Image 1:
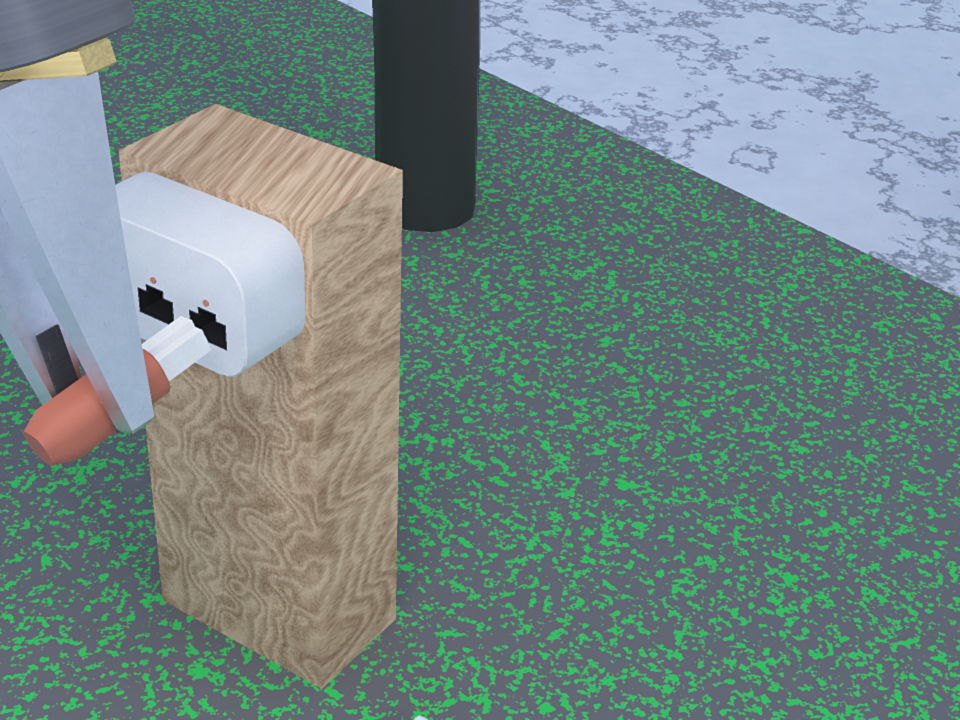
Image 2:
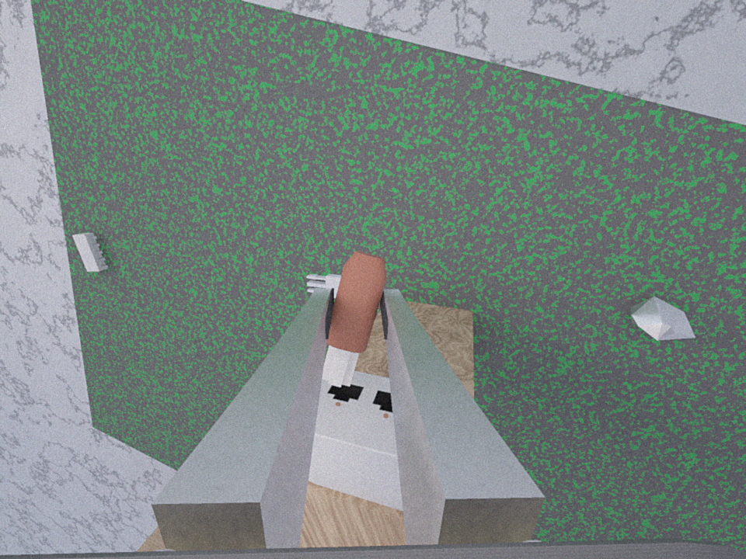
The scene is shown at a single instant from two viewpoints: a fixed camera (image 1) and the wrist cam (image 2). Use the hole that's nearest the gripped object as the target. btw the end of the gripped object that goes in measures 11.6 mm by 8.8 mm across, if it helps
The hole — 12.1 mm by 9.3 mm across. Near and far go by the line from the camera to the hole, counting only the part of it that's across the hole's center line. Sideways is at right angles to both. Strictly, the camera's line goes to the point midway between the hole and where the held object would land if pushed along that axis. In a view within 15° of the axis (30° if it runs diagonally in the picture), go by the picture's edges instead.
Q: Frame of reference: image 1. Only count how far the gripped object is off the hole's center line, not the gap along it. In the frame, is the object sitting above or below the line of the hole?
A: Above
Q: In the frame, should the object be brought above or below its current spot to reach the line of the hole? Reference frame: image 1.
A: Below
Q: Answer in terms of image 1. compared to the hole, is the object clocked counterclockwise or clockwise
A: counterclockwise
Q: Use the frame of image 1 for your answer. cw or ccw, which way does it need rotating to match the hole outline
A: cw
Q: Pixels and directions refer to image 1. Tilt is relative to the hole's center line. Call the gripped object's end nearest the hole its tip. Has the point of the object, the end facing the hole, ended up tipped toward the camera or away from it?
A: Toward the camera
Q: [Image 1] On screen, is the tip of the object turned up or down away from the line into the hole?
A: up
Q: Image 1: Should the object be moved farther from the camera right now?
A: Yes
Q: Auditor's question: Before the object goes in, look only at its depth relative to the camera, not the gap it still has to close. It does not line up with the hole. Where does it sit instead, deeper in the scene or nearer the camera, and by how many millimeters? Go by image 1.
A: Nearer the camera, 4.5 mm
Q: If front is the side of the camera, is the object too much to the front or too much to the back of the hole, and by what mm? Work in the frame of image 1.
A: Too much to the front, 4.5 mm.
